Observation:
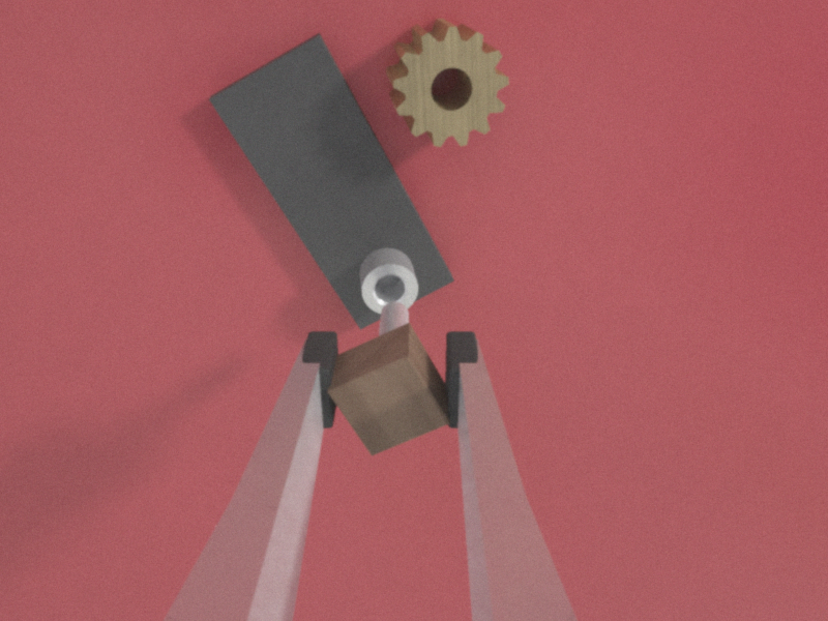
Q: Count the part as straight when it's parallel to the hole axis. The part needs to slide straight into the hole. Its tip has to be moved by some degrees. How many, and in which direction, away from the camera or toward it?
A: 1.7 degrees, toward the camera.

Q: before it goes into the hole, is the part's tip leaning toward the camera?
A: no

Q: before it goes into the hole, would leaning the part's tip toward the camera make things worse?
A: no

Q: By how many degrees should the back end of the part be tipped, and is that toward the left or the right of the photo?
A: 6.9°, toward the right.

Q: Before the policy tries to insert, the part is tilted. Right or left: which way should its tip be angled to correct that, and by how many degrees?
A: Left, 6.9 degrees
